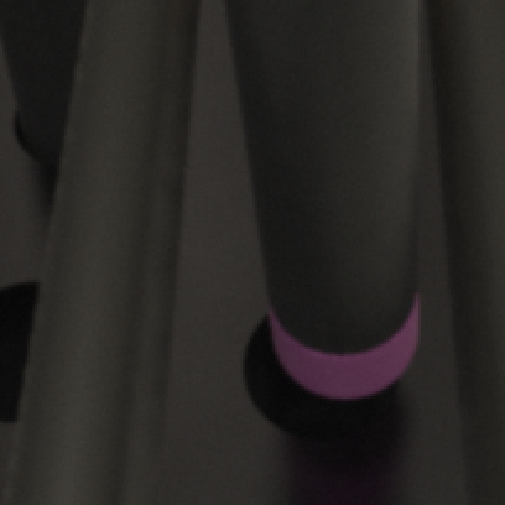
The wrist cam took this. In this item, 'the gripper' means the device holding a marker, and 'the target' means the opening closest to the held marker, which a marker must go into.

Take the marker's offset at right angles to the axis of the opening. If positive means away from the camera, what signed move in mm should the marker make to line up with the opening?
+1.3 mm
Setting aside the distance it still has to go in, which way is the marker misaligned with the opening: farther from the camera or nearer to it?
Nearer
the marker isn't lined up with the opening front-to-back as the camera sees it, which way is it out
forward, toward the camera
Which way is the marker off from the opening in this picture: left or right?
right
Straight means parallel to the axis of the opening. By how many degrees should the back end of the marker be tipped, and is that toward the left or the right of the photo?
2.2°, toward the right.
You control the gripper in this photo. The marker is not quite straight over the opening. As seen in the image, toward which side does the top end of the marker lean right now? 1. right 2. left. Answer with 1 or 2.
2
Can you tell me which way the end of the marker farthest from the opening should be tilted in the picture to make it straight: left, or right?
Right
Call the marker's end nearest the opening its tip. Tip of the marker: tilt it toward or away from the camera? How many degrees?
Toward, 2.5°
